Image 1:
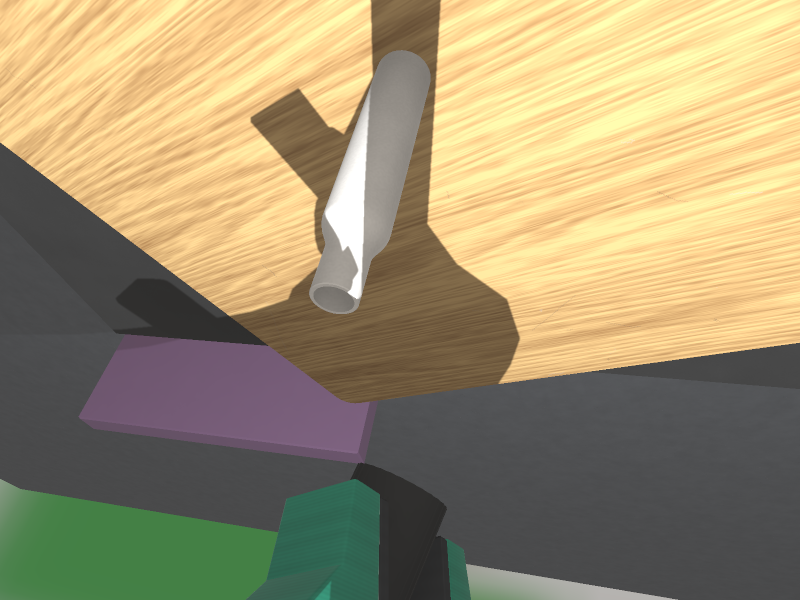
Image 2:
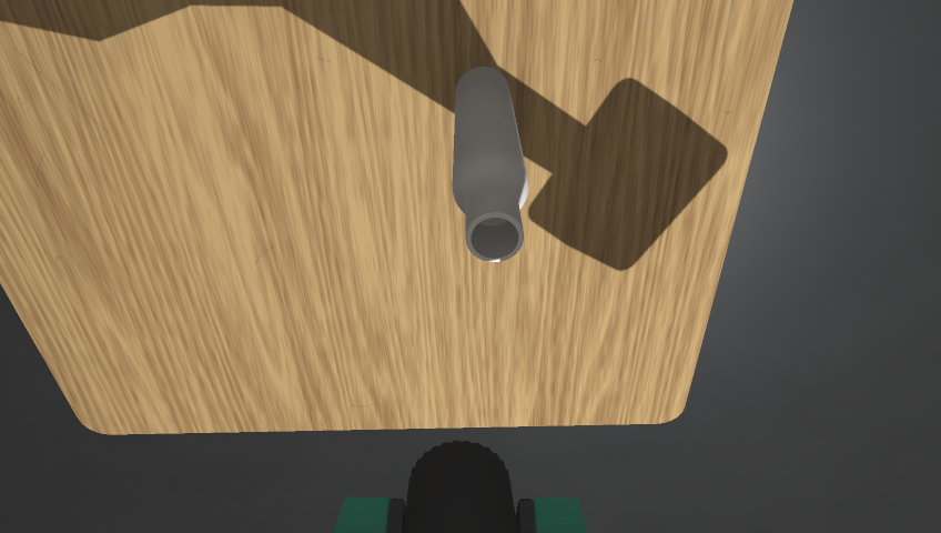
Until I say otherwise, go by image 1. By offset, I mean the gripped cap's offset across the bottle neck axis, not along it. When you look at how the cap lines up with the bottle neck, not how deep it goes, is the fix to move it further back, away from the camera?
Yes

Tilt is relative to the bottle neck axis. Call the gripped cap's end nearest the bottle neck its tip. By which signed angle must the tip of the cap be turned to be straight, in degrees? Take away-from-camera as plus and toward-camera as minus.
+11°

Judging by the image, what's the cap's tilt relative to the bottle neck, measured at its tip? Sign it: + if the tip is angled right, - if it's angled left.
14°

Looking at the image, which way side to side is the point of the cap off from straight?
Right

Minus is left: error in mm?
22.1 mm

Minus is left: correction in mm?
-22.1 mm

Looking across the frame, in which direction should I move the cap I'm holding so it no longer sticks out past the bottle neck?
To the left.
